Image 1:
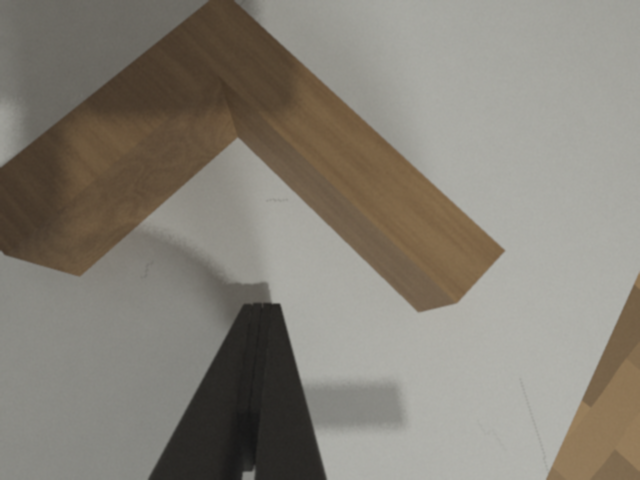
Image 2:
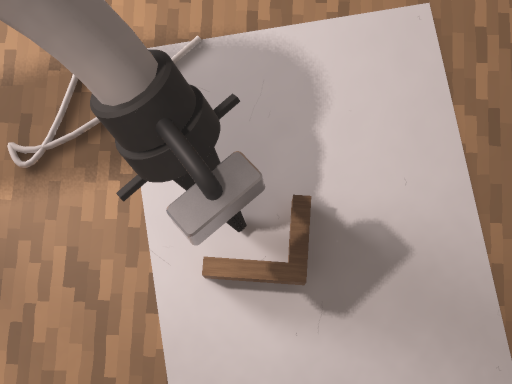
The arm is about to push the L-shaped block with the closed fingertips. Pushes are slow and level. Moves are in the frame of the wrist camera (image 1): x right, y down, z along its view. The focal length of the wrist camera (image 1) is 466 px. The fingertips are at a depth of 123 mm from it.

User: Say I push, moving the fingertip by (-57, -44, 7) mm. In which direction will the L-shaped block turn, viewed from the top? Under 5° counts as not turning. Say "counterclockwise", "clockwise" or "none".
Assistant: clockwise

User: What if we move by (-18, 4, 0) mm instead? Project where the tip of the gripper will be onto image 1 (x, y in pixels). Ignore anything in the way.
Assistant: (195, 345)

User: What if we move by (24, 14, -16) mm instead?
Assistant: (359, 403)
